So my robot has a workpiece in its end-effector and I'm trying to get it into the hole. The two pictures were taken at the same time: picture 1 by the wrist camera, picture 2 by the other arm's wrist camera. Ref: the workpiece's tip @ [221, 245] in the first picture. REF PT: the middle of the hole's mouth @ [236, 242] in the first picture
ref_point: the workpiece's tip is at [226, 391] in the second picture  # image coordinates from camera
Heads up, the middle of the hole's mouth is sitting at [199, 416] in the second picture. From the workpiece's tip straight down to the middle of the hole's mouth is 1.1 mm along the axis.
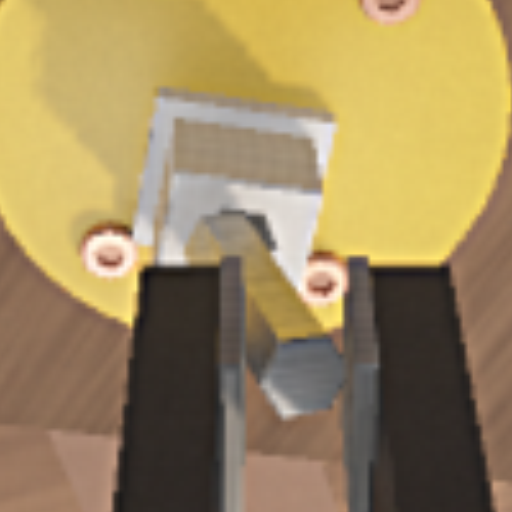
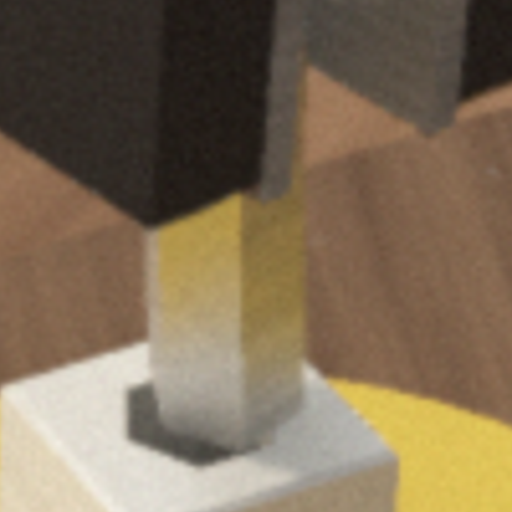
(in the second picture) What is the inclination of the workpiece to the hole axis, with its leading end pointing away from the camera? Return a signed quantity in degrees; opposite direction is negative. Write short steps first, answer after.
If it were straight, the workpiece would be seen about 53° from end-on
It's seen about 38° from end-on
Its rear end leans 53 - 38 = 15° nearer to the camera, so its leading end points further from the camera
Answer: 15
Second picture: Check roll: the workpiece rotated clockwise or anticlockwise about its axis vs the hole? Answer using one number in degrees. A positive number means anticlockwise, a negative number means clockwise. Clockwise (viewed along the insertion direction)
11
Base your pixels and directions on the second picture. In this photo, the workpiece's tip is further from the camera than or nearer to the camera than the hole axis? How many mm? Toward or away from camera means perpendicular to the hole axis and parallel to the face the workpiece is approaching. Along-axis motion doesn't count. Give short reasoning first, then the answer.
The second picture: leading end at [226, 391], hole at [199, 416]
The first picture: leading end at [221, 245], hole at [236, 242]
Let g be the gap along the axis, d the offset away from the second picture's camera, and s the offset to the right in the second picture
s ≈ 1.3 mm
In the second picture it looks 1.4 mm out along the axis: 0.79 g + 0.61 d = 1.4
In the first picture it looks -1.5 mm across the axis (right is positive): -0.73 d - 0.69 s = -1.5
Solving: g = 1.1 mm, d = 0.8 mm
Answer: 0.8 mm further
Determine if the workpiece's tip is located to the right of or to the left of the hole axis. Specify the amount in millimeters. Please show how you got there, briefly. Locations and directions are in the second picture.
Leading end at [226, 391], hole at [199, 416]
Gap along the axis ≈ 1.1 mm
Pushed straight in, it lands at [225, 407]
Its miss has a component of 26.4 px to the right
Scale that way ≈ 19.88 px/mm
Offset = 26.4 / 19.88 = 1.3 mm
Answer: 1.3 mm right
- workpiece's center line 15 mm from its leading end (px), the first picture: [260, 306]
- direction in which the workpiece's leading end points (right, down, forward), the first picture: [-0.27, -0.29, 0.92]
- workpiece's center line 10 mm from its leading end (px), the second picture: [224, 265]
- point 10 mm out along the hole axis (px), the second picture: [207, 255]
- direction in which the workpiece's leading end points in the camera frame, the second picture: [0.08, 0.67, 0.74]
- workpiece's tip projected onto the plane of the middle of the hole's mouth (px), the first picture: [221, 240]
